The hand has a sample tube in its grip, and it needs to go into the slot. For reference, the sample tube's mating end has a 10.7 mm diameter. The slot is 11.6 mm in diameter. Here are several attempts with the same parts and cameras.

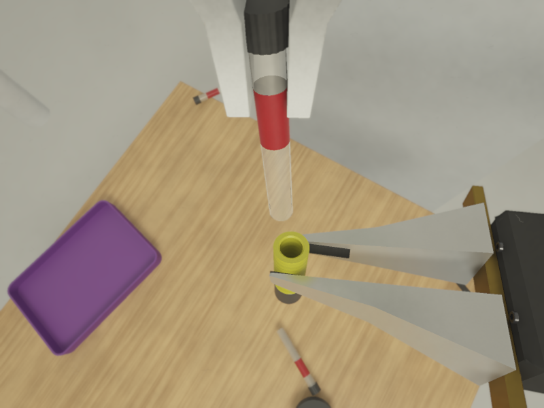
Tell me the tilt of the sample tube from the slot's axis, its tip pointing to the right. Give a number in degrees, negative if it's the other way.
3
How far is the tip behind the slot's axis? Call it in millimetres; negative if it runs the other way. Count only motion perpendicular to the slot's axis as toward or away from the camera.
6
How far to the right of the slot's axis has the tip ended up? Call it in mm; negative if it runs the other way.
-5
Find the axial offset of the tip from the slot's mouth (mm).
21

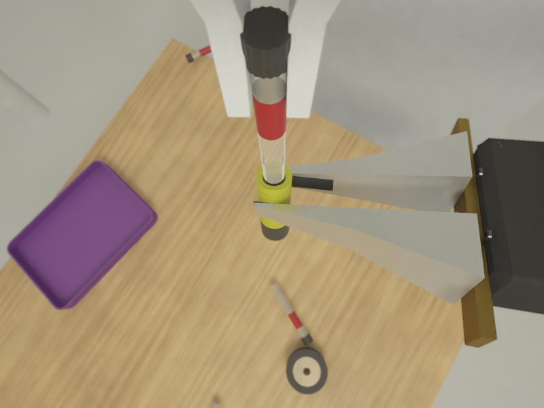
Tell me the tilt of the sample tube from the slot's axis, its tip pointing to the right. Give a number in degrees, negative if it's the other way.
1
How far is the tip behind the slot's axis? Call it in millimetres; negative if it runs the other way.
-2
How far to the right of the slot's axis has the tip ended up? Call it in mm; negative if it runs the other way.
0
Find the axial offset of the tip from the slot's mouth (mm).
4

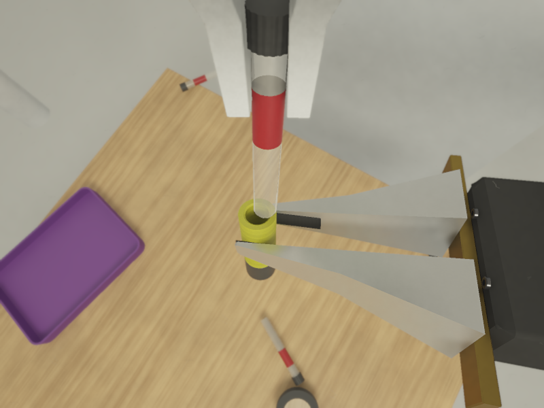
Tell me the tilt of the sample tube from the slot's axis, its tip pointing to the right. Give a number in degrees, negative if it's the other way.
-2
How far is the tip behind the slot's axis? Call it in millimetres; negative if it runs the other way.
0
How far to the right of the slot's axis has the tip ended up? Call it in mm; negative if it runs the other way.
4
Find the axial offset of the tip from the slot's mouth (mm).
4
